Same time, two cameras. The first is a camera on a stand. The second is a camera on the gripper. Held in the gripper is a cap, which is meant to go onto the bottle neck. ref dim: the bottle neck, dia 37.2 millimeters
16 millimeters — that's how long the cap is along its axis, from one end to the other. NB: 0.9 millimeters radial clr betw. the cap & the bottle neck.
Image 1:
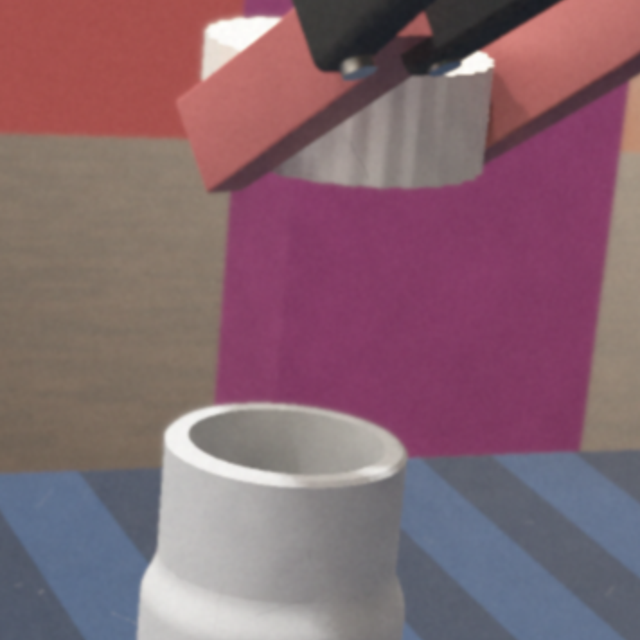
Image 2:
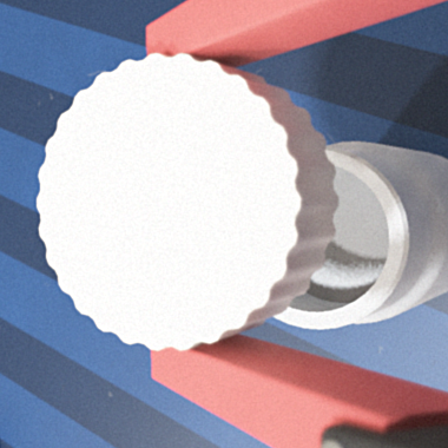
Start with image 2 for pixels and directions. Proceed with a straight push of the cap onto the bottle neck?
Not yet. Shift the cap 7.8 mm toward the bottom of the picture and 1.5 mm toward the viewer. Then slide it straight on.
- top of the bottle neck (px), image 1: (287, 440)
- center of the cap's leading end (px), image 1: (341, 153)
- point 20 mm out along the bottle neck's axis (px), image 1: (298, 316)
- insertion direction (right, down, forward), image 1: [-0.13, 0.93, 0.34]
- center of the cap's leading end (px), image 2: (204, 201)
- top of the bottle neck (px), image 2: (310, 237)
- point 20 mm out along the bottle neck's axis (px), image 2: (273, 242)
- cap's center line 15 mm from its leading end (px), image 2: (158, 202)
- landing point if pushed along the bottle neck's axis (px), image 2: (300, 200)
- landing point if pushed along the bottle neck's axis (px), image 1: (316, 429)
